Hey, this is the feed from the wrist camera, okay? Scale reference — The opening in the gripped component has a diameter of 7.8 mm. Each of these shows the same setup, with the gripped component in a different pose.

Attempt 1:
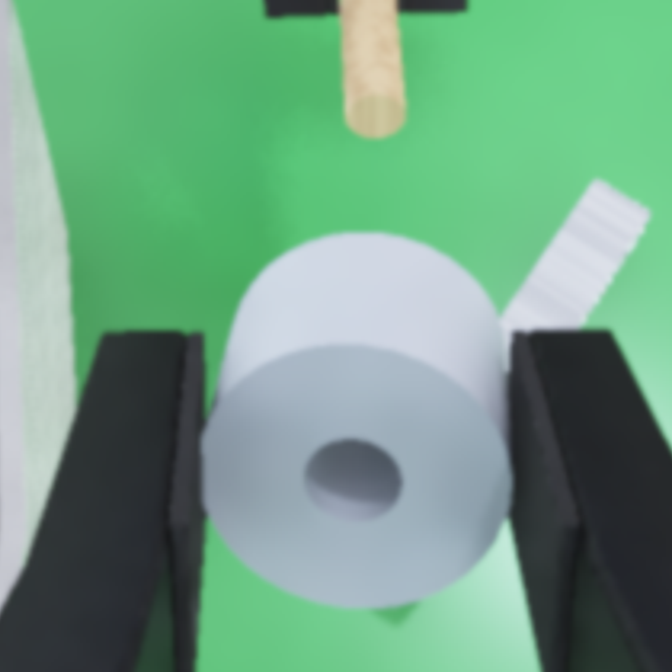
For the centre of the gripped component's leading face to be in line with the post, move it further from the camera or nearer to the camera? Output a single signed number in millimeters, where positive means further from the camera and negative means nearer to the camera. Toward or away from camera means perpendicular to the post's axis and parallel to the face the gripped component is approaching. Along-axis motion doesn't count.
-2.9
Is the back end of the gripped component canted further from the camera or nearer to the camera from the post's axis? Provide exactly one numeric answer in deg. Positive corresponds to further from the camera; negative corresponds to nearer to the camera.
-21
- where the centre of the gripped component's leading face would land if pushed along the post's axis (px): (356, 137)
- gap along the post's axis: 27.8 mm

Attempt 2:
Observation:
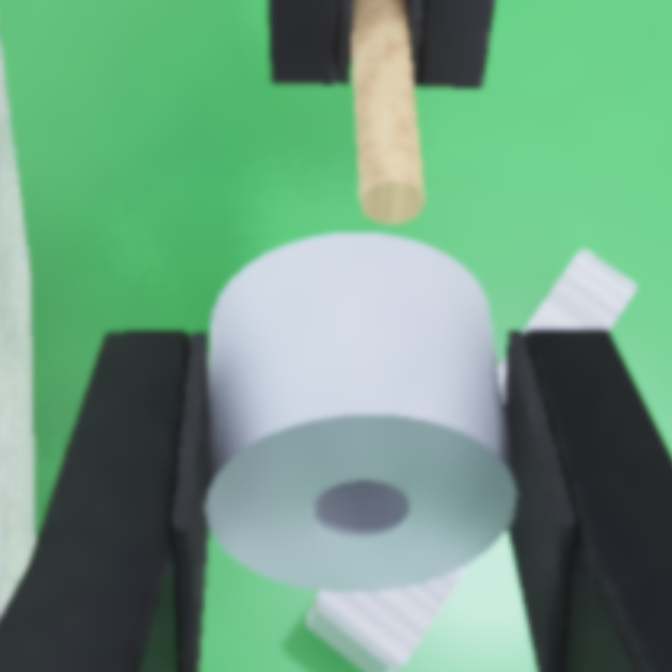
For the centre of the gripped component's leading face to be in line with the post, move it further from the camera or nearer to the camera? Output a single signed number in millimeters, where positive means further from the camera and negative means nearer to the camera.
+0.6
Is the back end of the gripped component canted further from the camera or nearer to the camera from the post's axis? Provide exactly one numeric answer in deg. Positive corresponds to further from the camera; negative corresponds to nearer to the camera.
-1
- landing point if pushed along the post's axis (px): (344, 200)
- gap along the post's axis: 15.3 mm

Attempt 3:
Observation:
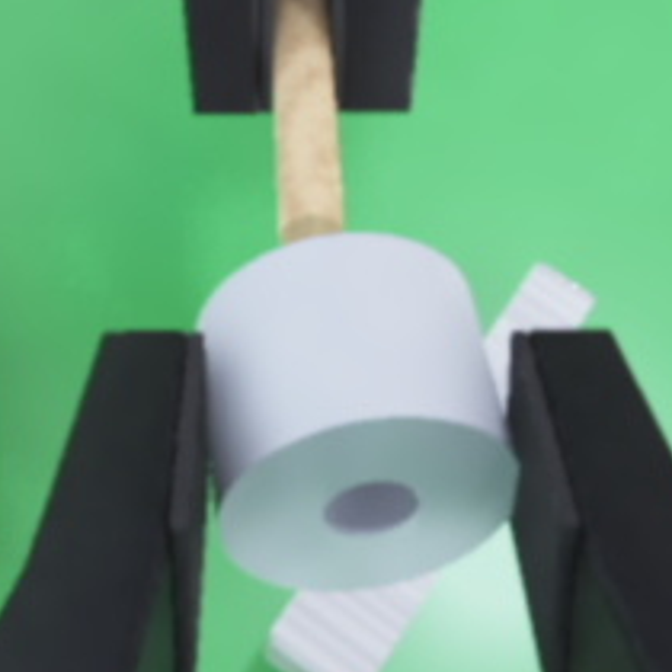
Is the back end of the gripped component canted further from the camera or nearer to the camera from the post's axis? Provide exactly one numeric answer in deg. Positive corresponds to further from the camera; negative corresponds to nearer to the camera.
+1
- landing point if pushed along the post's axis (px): (327, 236)
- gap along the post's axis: 10.6 mm
